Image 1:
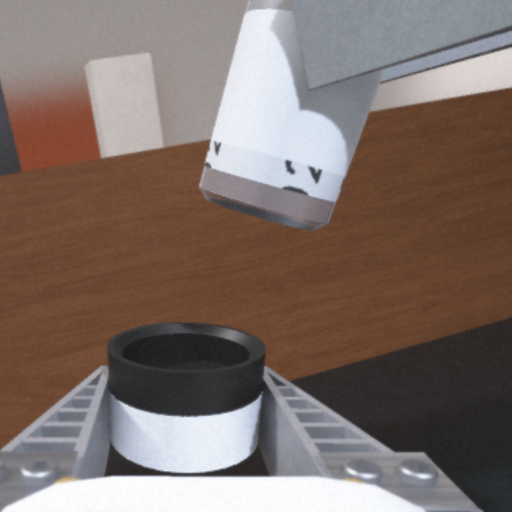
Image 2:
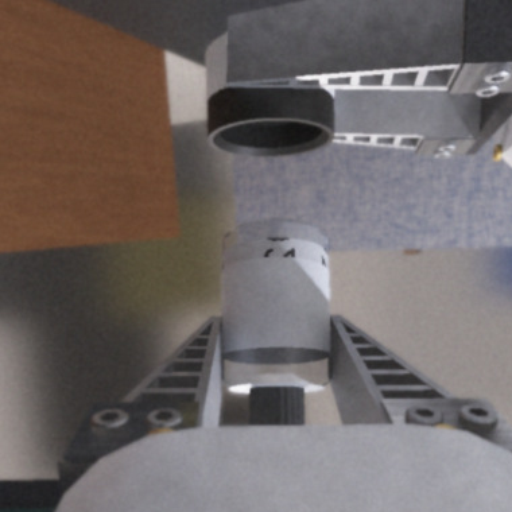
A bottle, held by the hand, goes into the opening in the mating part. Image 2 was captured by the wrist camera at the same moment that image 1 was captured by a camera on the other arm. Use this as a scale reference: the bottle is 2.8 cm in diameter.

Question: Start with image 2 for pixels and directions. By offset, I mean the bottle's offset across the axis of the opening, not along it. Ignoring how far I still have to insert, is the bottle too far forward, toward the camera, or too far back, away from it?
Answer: It's too far forward.
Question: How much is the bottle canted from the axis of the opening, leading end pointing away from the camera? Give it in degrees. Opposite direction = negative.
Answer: +14
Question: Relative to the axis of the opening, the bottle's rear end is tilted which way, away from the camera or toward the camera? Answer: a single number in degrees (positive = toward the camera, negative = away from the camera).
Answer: +14
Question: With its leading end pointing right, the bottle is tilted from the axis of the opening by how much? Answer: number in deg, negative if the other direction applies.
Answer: 0
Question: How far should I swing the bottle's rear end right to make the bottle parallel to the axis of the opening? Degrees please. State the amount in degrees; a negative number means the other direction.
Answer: 0
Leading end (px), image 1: (260, 213)
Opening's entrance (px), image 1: (185, 344)
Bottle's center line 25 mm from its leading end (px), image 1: (301, 83)
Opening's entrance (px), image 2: (271, 140)
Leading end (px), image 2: (274, 235)
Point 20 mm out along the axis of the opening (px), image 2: (272, 208)
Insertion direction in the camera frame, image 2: [-0.02, -1.00, -0.05]
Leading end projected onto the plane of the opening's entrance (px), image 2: (271, 122)
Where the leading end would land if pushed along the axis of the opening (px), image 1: (250, 347)
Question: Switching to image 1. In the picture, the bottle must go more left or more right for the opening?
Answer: More left
